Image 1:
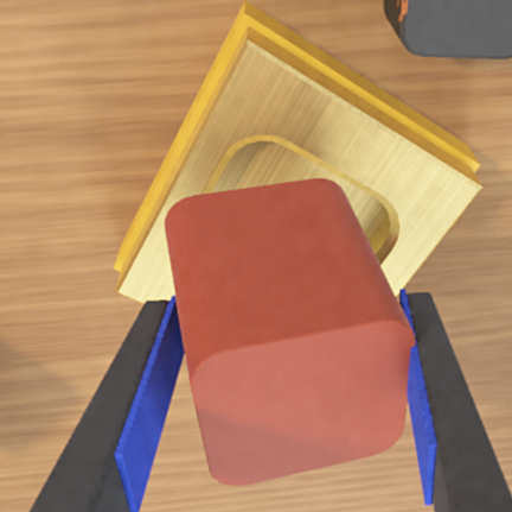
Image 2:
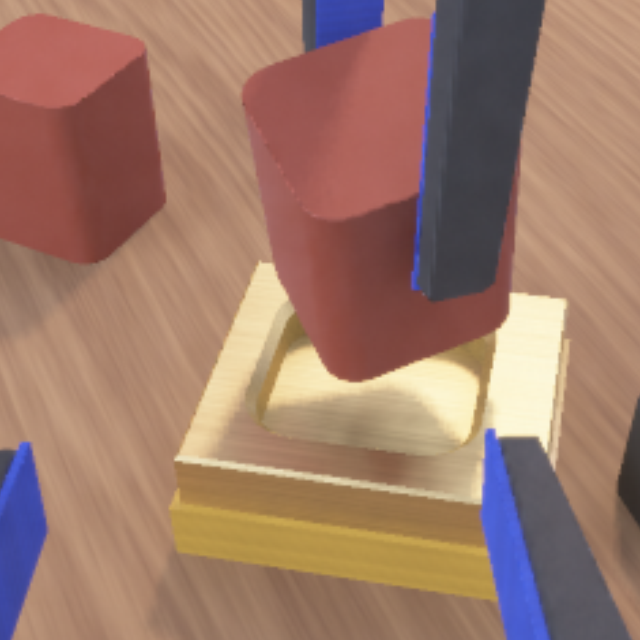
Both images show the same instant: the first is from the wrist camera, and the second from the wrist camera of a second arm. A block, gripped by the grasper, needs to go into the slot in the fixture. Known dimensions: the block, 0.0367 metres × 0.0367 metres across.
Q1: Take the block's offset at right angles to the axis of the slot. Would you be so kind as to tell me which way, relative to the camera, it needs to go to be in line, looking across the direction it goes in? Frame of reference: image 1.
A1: Away from the camera
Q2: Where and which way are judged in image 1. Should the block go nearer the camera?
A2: No
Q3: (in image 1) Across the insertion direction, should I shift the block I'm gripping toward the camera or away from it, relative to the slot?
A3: I should shift it away from the camera.
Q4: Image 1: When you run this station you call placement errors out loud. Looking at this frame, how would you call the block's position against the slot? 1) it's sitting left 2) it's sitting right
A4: 1
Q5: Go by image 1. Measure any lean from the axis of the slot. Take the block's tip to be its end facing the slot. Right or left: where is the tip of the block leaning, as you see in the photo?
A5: left
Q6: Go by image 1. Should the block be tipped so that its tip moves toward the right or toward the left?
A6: Its tip should move toward the right.
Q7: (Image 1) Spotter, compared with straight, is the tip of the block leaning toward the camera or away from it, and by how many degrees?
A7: Toward the camera, 8.4°
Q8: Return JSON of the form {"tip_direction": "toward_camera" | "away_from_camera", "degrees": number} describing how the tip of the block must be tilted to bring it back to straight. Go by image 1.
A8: {"tip_direction": "away_from_camera", "degrees": 8.4}
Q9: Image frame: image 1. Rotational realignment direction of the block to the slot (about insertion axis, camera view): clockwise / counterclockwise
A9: clockwise
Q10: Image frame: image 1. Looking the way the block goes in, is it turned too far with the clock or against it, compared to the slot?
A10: Against it
